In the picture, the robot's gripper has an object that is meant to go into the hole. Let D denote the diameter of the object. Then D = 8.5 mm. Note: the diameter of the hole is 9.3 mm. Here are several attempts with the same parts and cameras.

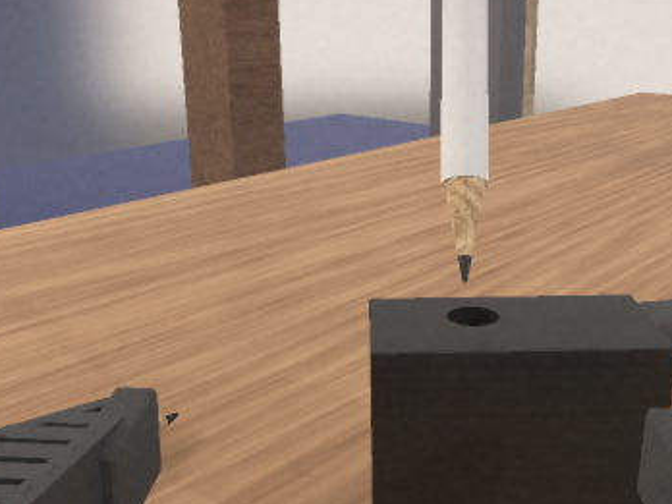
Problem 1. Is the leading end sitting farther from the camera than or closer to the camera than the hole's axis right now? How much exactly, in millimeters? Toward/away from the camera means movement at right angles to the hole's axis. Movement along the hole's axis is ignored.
Farther, 0.6 mm
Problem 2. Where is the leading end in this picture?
(464, 282)
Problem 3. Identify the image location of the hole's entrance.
(473, 316)
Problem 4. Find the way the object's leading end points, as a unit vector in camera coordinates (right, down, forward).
[-0.03, 0.97, -0.26]

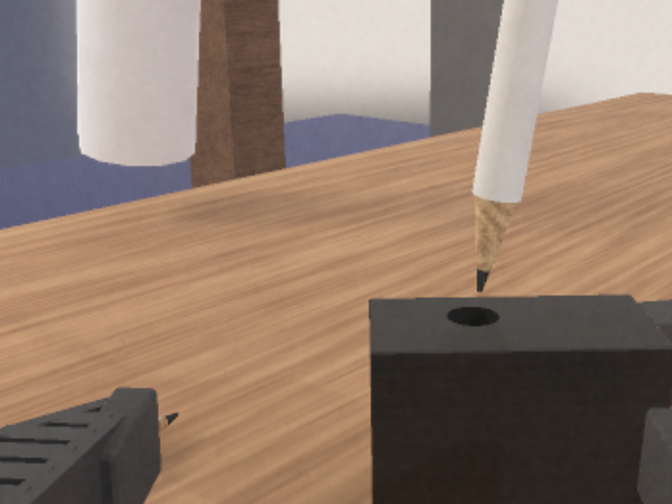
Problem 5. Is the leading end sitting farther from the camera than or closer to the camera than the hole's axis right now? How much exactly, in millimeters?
Farther, 4.7 mm
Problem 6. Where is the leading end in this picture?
(479, 292)
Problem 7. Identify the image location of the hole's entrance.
(473, 316)
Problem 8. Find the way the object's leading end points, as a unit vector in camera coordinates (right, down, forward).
[-0.12, 0.94, 0.32]

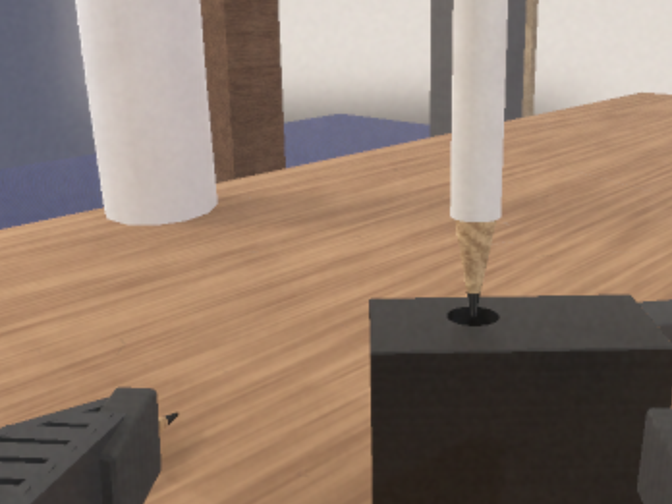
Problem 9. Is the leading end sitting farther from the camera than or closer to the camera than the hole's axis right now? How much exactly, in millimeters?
0.0 mm
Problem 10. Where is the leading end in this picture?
(473, 315)
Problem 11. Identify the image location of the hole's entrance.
(473, 316)
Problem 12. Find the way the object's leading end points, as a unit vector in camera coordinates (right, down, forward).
[0.01, 0.95, 0.30]

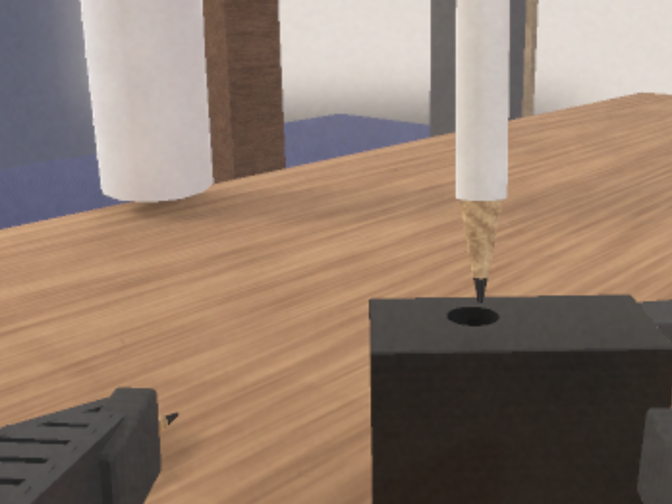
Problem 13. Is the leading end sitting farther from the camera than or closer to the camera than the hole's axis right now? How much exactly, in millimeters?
Closer, 3.3 mm
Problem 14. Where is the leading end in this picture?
(480, 302)
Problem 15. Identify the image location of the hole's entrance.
(473, 316)
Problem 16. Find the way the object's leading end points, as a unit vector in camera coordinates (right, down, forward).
[0.01, 0.98, 0.19]

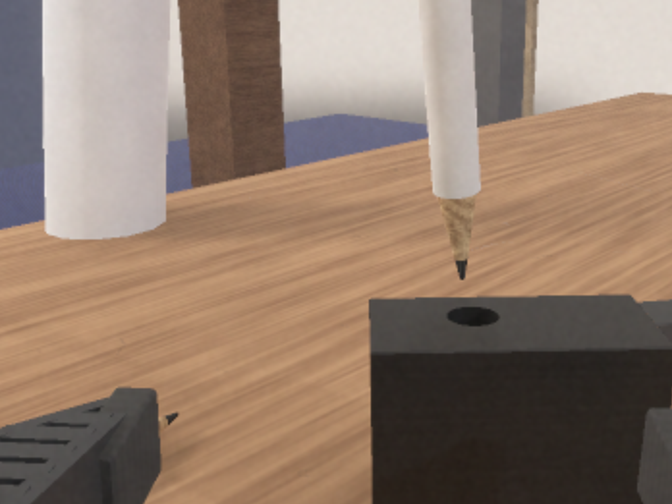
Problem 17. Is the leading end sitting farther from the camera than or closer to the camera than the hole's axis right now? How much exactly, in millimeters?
Farther, 11.6 mm
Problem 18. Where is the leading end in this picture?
(462, 279)
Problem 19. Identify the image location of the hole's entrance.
(473, 316)
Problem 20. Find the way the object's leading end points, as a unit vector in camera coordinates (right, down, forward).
[0.10, 0.90, 0.43]
